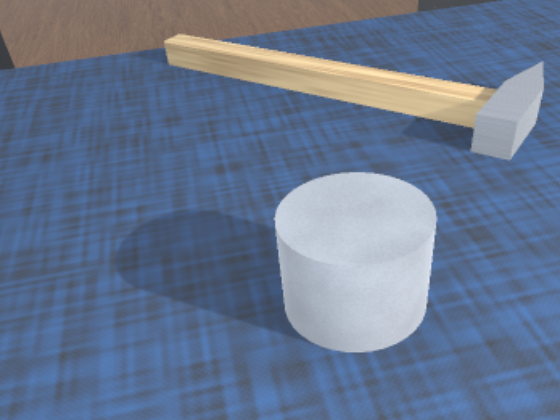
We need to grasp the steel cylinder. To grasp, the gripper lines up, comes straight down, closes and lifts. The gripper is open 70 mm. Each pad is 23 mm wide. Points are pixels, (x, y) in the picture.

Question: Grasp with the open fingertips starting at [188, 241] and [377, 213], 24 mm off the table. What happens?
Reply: A finger hits the steel cylinder on the way in.
